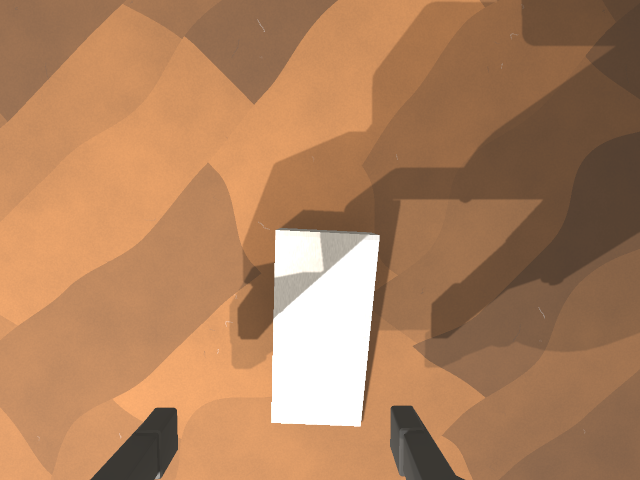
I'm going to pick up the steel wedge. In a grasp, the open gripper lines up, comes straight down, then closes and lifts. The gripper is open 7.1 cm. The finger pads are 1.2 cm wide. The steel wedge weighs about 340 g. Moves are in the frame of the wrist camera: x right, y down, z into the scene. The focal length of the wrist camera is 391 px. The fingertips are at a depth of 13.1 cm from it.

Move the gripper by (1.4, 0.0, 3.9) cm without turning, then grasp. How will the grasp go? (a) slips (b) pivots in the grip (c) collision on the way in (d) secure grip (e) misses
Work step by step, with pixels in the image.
Open fingertips: (242, 385) and (405, 384)
Their height above the table: 0.5 cm
Way in: clear.
The fingers overlap it by 0.4 cm from their tips.
Width at the pads: 3.9 cm
Once gripped, the pads press on it head-on.
Weight: about 340 g
Center of mass: (322, 306), 3.5 cm horizontally from the middle of where it's gripped
The pads can hold that.
Answer: d

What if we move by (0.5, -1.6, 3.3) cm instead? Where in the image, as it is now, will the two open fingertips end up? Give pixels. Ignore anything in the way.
(218, 352) and (387, 351)
